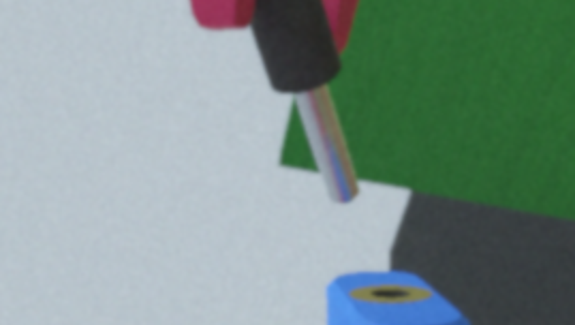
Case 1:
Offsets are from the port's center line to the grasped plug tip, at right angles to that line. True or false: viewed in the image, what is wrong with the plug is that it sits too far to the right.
False
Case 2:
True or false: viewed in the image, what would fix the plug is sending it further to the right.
True
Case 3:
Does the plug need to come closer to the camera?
Yes.
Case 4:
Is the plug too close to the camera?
No.
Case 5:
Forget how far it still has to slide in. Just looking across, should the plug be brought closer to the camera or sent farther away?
closer
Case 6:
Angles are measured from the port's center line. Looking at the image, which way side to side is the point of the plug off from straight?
Right
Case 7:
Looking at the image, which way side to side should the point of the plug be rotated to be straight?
Left
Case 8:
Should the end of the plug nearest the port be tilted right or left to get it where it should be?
left
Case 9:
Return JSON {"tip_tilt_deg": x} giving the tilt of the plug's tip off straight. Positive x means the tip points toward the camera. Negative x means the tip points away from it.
{"tip_tilt_deg": -29}
